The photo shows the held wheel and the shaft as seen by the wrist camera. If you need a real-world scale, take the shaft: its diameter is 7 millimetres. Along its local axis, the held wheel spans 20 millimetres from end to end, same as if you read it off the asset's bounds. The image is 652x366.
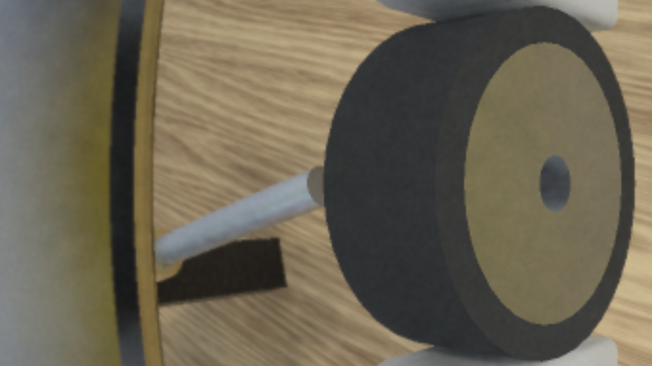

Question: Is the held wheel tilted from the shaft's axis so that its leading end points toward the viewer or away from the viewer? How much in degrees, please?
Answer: 4 degrees away
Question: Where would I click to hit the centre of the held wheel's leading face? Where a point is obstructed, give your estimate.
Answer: (442, 183)
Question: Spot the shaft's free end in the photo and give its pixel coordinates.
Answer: (322, 186)
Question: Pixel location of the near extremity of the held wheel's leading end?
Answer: (323, 226)
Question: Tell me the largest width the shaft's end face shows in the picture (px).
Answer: 41
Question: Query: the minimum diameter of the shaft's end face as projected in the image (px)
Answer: 30
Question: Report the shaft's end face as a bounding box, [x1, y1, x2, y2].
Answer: [306, 166, 337, 206]
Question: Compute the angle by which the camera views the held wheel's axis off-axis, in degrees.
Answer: 47
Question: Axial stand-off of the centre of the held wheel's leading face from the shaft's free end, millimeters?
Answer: 27.3 mm
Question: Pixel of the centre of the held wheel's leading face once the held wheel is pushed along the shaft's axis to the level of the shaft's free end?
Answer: (330, 220)
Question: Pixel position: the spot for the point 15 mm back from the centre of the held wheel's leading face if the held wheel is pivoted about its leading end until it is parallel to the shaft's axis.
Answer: (522, 158)
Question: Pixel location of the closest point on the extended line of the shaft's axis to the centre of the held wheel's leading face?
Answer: (433, 144)
